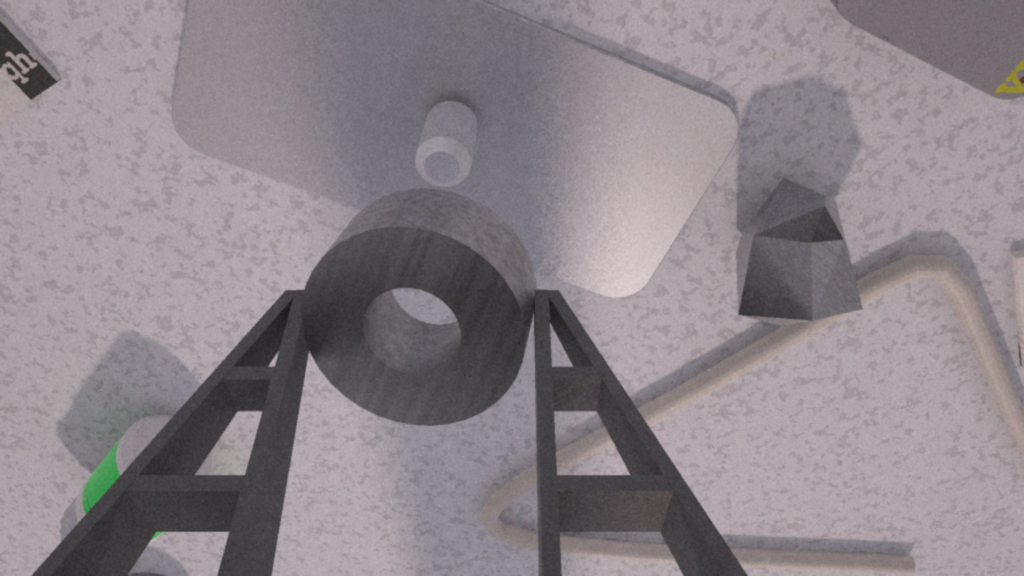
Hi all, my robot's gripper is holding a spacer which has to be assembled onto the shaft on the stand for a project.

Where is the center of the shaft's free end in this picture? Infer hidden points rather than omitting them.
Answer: (441,167)
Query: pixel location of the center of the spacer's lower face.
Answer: (434,285)
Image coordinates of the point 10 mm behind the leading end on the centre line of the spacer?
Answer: (419,316)
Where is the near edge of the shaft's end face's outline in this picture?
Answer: (445,151)
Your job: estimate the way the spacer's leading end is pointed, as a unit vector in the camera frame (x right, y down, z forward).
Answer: [0.13, -0.46, 0.88]
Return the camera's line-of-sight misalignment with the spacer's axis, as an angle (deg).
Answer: 30
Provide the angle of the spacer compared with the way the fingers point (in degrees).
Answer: 23
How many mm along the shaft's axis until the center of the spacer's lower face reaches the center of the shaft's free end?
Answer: 38.8 mm
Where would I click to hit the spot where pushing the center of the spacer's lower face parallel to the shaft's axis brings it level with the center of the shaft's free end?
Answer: (459,163)
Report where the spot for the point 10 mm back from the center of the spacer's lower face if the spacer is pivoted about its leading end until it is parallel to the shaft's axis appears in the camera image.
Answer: (425,326)
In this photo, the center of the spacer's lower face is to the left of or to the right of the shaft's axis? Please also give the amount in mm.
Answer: 3.1 mm right
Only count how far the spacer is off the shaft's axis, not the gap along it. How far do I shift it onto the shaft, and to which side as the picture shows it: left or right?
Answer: 3.1 mm to the left
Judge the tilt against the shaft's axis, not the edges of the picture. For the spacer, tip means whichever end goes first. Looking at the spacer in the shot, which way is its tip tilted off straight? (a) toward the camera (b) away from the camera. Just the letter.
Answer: b
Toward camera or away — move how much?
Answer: 1.6 mm away from the camera.
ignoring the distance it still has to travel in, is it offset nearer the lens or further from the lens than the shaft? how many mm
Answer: nearer the lens, 1.6 mm
